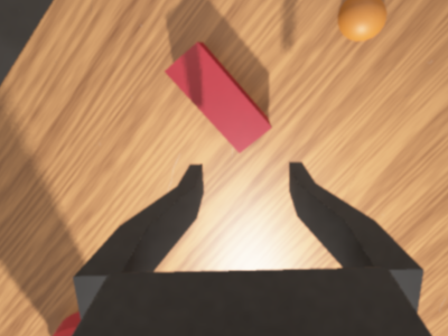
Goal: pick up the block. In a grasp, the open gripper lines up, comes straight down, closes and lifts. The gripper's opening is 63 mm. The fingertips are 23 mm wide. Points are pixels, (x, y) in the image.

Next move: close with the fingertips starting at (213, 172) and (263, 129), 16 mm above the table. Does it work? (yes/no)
no
